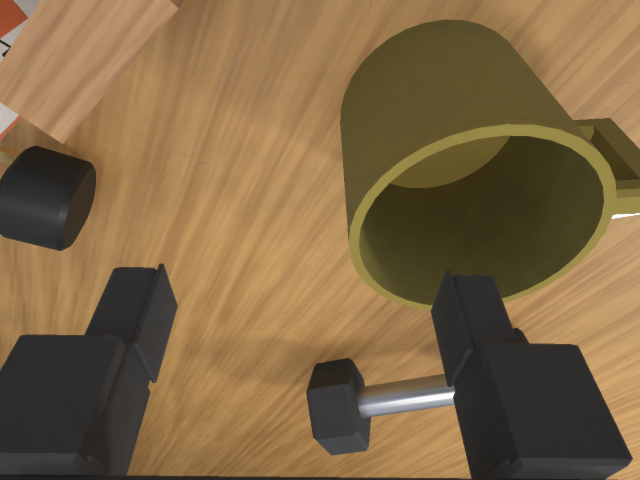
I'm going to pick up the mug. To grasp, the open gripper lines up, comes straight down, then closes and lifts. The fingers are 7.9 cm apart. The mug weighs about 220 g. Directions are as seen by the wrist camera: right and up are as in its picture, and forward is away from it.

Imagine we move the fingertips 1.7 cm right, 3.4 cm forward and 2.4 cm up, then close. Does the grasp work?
Yes.
